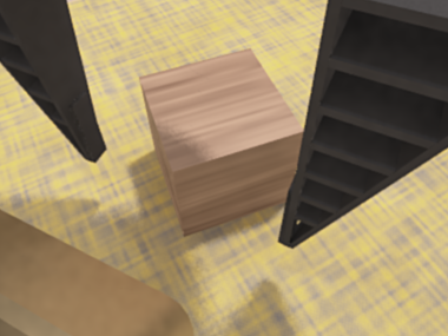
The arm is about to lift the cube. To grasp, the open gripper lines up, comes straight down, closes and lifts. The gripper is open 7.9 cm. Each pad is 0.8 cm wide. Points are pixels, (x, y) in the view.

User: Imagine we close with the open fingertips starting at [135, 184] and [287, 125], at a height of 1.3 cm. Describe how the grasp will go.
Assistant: It's held firmly, and lifts cleanly.
